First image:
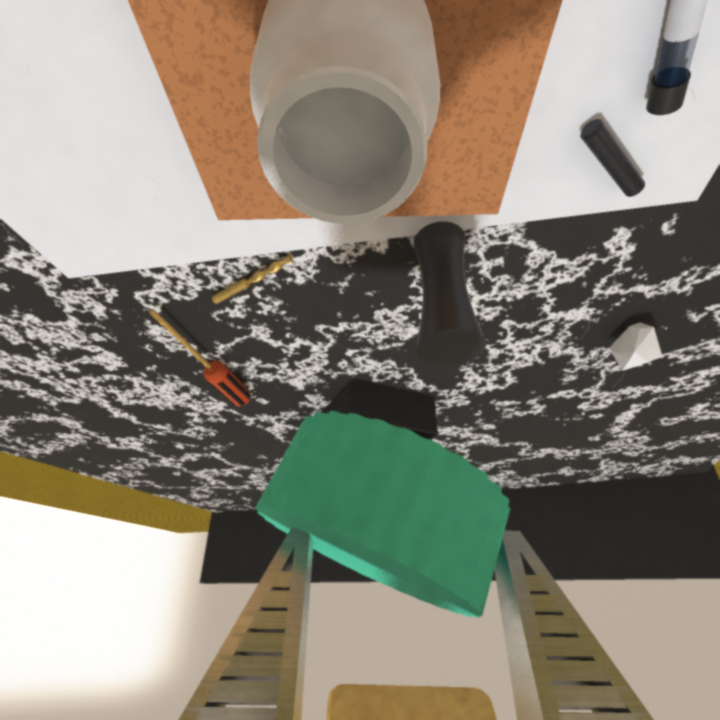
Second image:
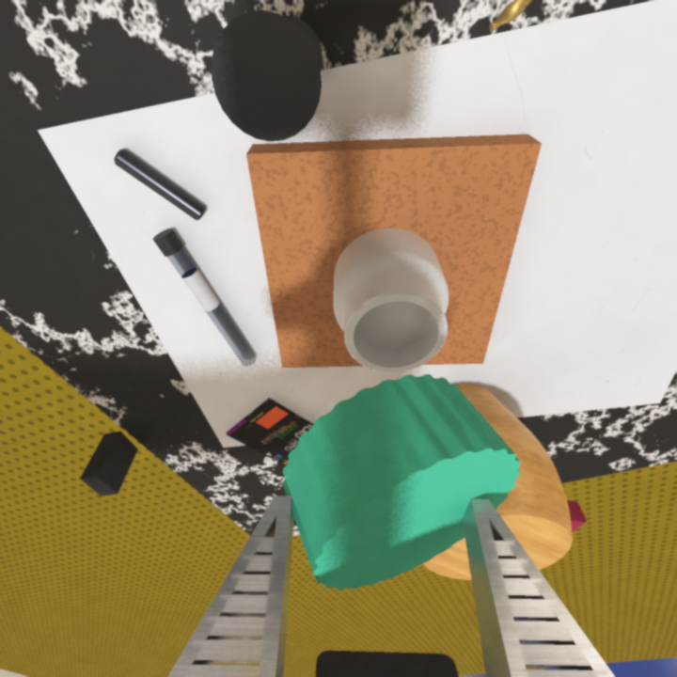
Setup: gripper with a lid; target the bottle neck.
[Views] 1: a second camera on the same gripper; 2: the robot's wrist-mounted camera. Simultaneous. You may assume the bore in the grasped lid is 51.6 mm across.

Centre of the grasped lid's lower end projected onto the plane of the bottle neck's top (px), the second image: [365, 287]
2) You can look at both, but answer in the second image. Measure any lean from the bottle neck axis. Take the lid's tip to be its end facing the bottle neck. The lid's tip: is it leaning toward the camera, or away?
toward
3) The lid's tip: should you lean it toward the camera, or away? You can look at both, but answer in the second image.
away
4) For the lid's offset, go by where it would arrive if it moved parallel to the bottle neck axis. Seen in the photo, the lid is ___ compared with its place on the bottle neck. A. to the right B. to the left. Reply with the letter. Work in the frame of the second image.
B
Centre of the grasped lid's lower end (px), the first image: [398, 471]
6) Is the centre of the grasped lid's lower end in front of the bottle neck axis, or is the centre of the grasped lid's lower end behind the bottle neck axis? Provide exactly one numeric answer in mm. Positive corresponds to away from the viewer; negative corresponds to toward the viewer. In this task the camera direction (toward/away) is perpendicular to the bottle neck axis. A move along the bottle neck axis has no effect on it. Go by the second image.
-30.1
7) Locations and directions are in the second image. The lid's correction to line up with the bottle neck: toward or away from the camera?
Away
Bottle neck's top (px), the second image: [395, 336]
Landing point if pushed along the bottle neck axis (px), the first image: [390, 232]
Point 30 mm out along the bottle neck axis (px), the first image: [339, 232]
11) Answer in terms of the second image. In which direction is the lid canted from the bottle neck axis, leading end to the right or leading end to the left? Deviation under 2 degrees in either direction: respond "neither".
Left
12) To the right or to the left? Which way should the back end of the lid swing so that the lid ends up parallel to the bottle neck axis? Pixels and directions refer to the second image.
Left
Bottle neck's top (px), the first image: [342, 160]
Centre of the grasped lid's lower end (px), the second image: [378, 449]
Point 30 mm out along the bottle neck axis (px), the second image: [402, 380]
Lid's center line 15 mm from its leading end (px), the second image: [404, 495]
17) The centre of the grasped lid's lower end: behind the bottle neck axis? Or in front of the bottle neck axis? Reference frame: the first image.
Behind
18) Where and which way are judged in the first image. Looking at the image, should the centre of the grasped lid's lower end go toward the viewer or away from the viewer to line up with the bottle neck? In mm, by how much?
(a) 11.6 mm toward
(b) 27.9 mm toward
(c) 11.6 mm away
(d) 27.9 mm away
b
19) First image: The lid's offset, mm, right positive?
15.7 mm
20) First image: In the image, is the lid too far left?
No
